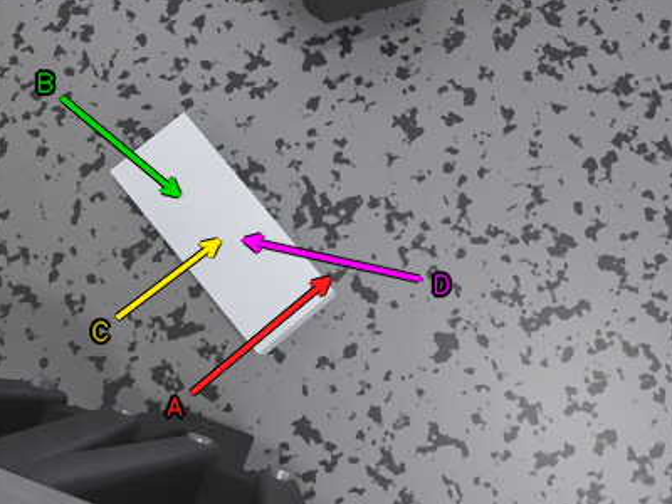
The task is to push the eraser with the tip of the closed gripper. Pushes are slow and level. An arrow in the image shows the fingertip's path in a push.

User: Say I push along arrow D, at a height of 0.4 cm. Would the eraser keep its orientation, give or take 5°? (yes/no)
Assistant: no
